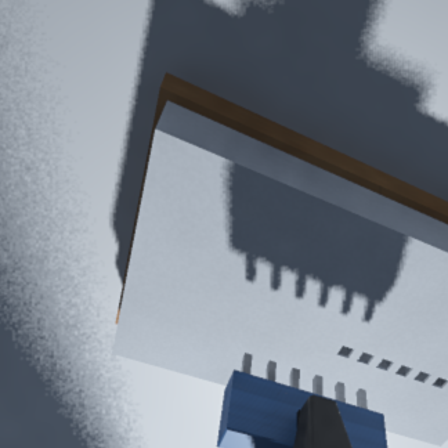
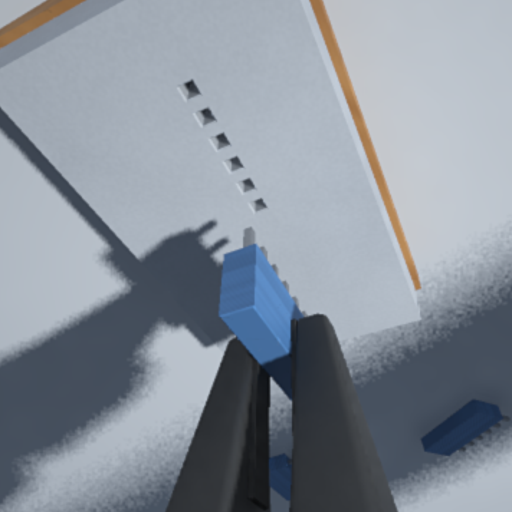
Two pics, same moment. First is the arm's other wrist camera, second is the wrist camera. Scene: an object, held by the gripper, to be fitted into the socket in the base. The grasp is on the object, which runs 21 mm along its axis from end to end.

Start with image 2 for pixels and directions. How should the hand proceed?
Shift the object 10.7 mm left and 19.5 mm to the near side. Then guide it straight in.
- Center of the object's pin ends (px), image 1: (306, 374)
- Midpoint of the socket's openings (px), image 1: (394, 367)
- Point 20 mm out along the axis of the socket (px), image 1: (404, 436)
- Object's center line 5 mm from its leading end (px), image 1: (306, 392)
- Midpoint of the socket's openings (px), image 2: (226, 154)
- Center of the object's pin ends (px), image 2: (278, 275)
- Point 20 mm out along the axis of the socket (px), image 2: (219, 228)
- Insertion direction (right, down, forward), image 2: [0.00, -0.79, 0.62]
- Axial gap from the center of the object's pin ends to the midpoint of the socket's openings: 10.5 mm
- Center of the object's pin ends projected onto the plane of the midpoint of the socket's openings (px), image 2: (278, 239)
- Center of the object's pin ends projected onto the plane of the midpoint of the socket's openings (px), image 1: (306, 339)
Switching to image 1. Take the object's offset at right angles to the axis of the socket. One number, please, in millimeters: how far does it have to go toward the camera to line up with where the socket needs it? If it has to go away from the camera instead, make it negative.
-11.3 mm
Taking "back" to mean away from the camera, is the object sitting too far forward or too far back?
too far forward
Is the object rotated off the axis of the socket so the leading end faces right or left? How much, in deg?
0.3° right
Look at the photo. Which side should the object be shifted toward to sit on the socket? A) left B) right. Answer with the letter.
B
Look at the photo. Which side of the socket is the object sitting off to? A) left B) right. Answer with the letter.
A
